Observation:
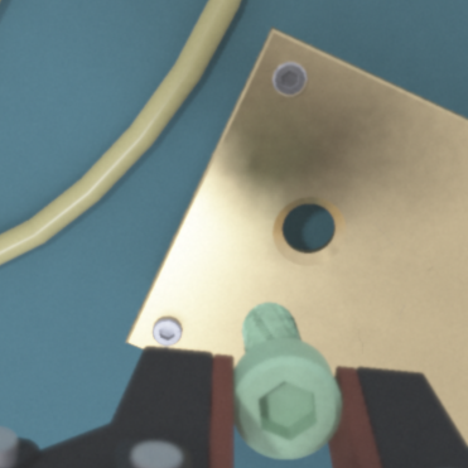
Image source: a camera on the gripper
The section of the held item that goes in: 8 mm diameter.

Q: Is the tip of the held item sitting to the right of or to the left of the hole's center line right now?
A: left
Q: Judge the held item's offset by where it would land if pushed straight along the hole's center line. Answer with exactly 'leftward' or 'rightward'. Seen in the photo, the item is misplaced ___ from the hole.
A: leftward
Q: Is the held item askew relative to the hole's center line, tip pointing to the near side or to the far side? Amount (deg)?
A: 9 degrees to the far side
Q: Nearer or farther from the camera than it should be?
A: farther
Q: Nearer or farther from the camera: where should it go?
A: nearer
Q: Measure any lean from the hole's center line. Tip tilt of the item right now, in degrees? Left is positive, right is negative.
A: +3°
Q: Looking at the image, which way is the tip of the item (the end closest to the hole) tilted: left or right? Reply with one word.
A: left
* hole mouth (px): (309, 232)
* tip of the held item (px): (268, 327)
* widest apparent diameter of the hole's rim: 54 px
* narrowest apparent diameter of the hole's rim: 50 px
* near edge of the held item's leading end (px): (264, 302)
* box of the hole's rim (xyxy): [282, 206, 336, 257]
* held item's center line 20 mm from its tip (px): (279, 373)
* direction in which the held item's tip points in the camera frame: [0.01, -0.23, 0.97]
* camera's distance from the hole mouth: 15.7 cm
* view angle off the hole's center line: 20 degrees
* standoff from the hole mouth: 21 mm
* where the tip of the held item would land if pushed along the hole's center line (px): (264, 272)
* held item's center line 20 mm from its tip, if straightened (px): (274, 396)
